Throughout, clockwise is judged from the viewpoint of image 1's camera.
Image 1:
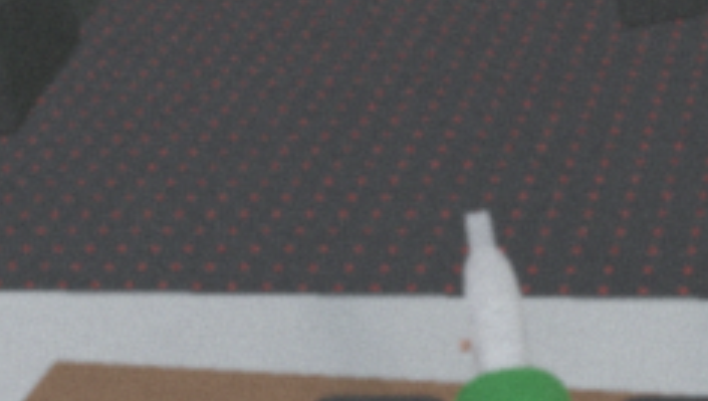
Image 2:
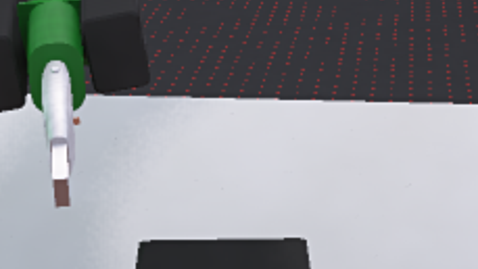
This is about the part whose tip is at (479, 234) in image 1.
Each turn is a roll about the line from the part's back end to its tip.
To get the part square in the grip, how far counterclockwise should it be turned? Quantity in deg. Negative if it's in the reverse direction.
-8
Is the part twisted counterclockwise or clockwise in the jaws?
counterclockwise
